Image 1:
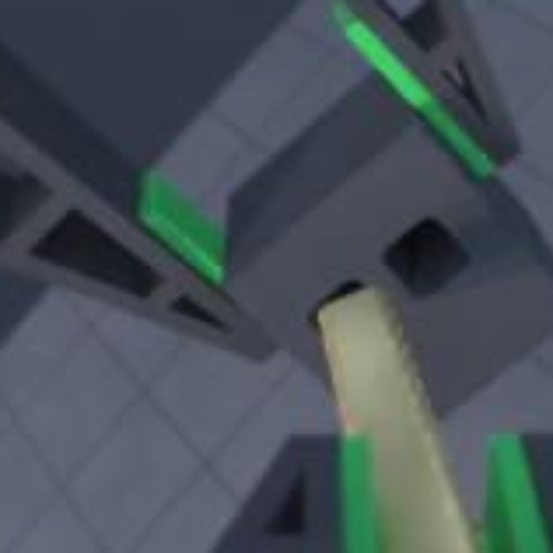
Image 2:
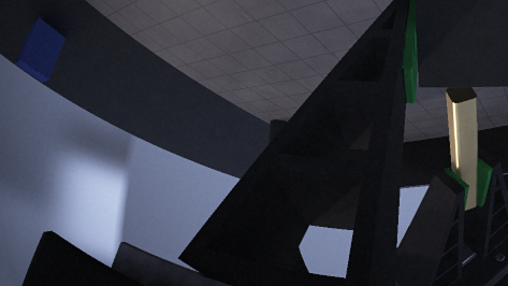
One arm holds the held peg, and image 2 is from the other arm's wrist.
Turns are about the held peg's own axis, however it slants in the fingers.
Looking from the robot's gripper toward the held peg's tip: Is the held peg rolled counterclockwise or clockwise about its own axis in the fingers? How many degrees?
Counterclockwise, 22°
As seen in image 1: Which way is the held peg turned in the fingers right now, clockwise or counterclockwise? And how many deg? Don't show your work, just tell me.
Counterclockwise, 22°
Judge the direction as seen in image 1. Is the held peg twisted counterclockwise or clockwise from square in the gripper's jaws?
Counterclockwise
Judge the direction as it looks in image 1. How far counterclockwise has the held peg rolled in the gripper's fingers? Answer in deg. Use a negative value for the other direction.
22
